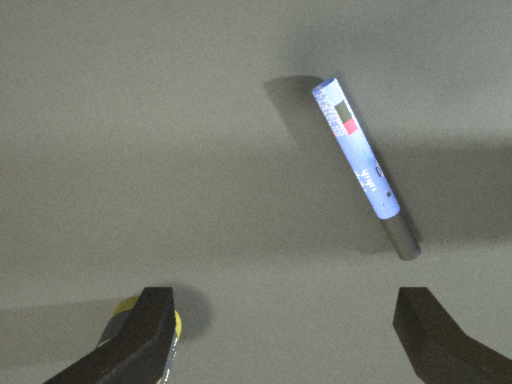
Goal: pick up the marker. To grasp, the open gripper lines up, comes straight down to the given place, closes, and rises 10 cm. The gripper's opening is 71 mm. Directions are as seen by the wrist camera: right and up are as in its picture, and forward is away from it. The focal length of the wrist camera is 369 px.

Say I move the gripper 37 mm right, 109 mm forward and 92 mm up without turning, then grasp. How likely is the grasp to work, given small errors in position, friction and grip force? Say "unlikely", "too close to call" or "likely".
too close to call

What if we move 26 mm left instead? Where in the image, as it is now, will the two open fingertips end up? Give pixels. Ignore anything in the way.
(94, 308) and (315, 308)
